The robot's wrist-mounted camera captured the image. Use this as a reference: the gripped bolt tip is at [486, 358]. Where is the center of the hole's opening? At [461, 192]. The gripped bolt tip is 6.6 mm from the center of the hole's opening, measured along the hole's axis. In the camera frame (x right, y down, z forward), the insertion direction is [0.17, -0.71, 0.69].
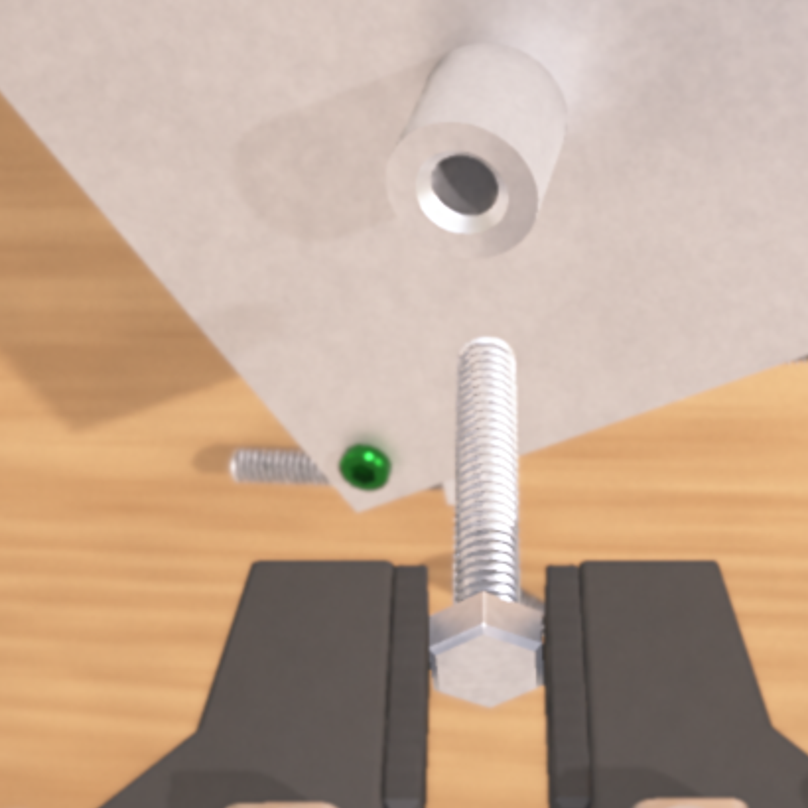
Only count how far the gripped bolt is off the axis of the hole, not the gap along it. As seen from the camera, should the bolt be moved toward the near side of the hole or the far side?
near
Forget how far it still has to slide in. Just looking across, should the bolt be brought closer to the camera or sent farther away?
closer
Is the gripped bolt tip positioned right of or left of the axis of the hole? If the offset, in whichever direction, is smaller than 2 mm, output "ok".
Right
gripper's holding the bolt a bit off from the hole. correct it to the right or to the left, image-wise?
to the left
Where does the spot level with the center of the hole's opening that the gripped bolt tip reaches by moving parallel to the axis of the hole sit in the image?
[502, 312]
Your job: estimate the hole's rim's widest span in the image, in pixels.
71 px
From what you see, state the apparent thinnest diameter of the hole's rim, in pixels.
58 px
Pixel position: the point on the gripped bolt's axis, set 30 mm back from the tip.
[486, 622]
